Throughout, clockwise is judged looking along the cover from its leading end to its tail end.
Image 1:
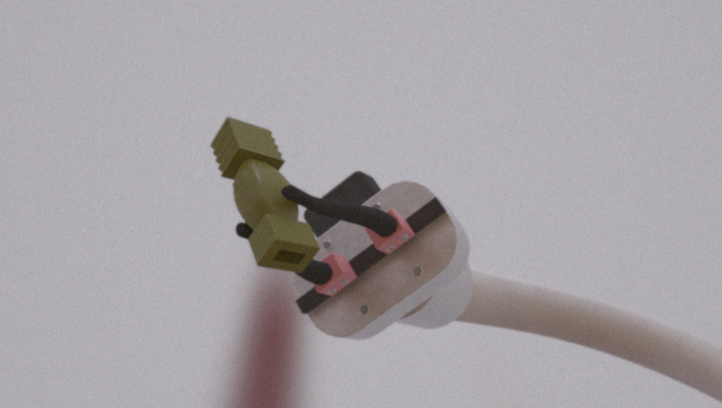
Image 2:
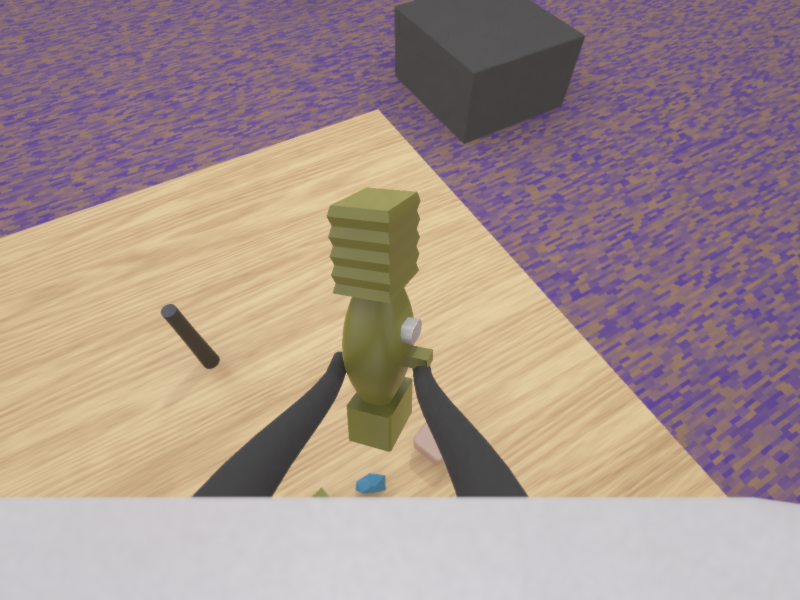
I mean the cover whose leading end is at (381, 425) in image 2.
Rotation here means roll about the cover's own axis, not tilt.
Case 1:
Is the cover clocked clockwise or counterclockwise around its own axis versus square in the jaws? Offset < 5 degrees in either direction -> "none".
Counterclockwise
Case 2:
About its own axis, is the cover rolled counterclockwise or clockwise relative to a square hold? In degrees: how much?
Counterclockwise, 21 degrees
